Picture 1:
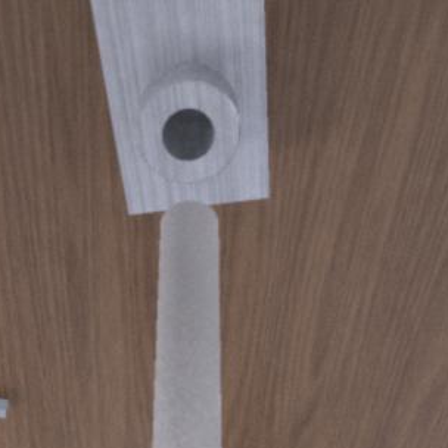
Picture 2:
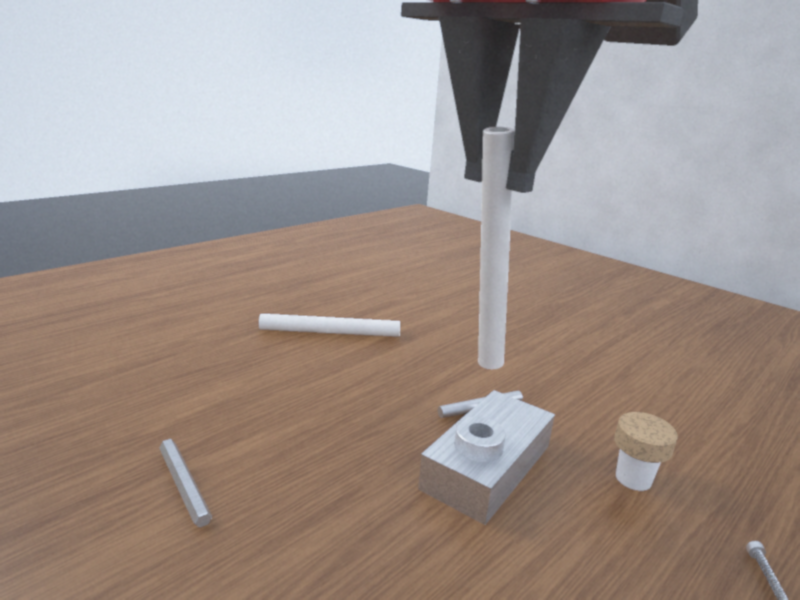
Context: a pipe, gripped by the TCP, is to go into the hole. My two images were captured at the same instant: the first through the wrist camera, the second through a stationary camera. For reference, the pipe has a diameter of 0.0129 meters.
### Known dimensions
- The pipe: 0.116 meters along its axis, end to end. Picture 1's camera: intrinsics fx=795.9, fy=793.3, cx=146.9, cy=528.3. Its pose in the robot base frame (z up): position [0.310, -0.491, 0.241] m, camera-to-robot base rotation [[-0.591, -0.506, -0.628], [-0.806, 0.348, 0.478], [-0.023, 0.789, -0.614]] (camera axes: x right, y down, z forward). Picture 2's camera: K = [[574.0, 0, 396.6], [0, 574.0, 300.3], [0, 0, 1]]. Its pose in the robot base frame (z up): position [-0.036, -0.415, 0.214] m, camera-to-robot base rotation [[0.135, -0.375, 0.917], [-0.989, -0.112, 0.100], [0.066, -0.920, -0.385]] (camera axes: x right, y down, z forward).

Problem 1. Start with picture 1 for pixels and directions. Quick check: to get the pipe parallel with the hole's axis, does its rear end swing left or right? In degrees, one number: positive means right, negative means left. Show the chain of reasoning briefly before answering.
Leading end at (189, 224)
50 mm back along its center line: (187, 400)
If it were straight, that would be at (192, 372)
The difference has a component of 5.1 px left
At about 5.24 px/mm, that's 5.1 / 5.24 = 1.0 mm
Its rear end leans asin(1.0 / 50) = 1° that way, so its leading end points right
Final answer: 1
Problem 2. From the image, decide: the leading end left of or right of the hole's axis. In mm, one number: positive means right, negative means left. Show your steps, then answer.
Leading end at (189, 224), hole at (188, 135)
Gap along the axis ≈ 41.8 mm
Pushed straight in, it lands at (188, 135)
Its miss has a component of 0.3 px left
Scale that way ≈ 3.89 px/mm
Offset = 0.3 / 3.89 = 0.1 mm
Final answer: -0.1
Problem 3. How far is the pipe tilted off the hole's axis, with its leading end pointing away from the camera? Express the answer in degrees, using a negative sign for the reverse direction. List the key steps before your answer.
Leading end at (189, 224)
50 mm back along its center line: (187, 400)
If it were straight, that would be at (192, 372)
The difference has a component of 30.1 px away from the camera
At about 3.94 px/mm, that's 30.1 / 3.94 = 7.6 mm
Its rear end leans asin(7.6 / 50) = 9° that way, so its leading end points toward the camera
Final answer: -9
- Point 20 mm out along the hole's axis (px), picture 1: (189, 175)
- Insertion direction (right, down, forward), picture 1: [0.02, -0.79, 0.61]
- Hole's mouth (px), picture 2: (481, 430)
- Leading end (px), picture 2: (490, 361)
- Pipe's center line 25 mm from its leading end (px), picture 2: (492, 319)
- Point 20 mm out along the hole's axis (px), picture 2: (485, 398)
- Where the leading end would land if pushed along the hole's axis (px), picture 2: (480, 430)
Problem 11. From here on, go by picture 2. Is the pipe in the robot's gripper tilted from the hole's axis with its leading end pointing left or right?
Right
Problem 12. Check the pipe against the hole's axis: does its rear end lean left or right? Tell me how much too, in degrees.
5° left
